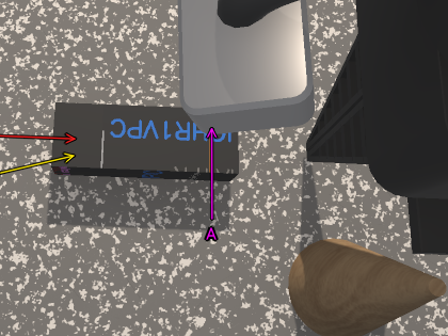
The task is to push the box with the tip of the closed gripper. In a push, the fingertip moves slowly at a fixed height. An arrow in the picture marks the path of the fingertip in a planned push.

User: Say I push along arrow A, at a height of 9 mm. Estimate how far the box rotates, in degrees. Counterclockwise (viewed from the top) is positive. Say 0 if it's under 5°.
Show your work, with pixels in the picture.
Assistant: The push goes from (212, 219) to (211, 128).
In the picture, it goes mostly up.
The center of mass is at (144, 142).
The push's line passes right of the center of mass.
Pushing up, right of the center of mass, turns it counterclockwise.
Answer: 32
